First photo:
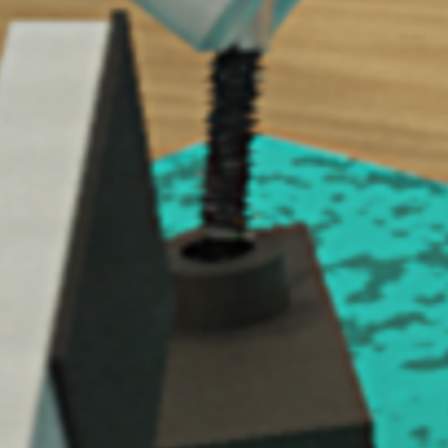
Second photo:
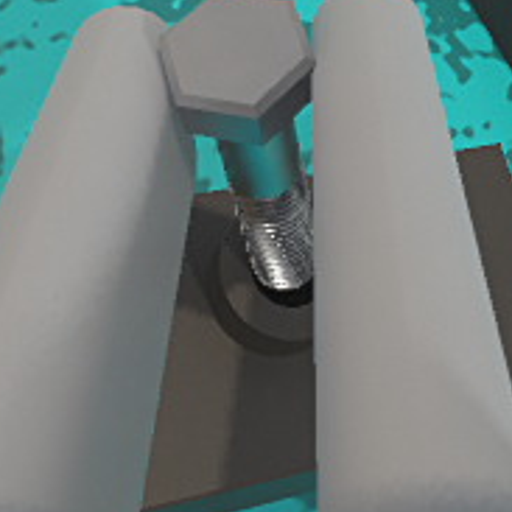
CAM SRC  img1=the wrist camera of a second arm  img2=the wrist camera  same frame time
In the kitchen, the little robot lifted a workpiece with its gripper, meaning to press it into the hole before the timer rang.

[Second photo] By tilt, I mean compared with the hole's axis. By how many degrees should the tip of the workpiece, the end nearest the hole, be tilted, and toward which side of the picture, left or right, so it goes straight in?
20° to the left
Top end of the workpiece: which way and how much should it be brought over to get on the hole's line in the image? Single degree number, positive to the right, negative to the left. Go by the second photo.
20°
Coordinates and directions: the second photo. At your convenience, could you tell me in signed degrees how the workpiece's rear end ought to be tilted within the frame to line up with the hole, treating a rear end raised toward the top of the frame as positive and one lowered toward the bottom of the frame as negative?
-6°
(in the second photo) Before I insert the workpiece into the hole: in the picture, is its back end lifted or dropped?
Lifted
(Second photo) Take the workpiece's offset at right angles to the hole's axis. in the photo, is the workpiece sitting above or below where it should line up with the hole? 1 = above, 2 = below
1
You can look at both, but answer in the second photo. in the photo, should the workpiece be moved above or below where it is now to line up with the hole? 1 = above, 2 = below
2
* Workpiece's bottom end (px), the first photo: (222, 235)
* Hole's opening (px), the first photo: (217, 248)
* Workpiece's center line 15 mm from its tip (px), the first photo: (232, 111)
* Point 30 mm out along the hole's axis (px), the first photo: (193, 9)
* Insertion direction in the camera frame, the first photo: [0.04, 0.93, 0.36]
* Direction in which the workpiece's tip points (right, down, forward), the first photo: [-0.08, 1.00, 0.02]
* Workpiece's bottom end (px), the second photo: (286, 259)
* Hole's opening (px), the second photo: (289, 268)
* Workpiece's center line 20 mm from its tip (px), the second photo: (266, 177)
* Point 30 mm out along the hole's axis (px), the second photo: (369, 172)
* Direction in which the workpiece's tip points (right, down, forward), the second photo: [0.11, 0.58, 0.80]
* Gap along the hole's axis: 1 mm
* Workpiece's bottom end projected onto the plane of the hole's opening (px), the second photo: (282, 263)
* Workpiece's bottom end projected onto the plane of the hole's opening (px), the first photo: (223, 246)
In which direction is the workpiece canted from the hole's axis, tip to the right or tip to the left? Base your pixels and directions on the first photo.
Left
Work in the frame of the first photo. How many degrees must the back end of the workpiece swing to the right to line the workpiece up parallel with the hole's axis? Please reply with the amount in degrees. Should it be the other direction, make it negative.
-10
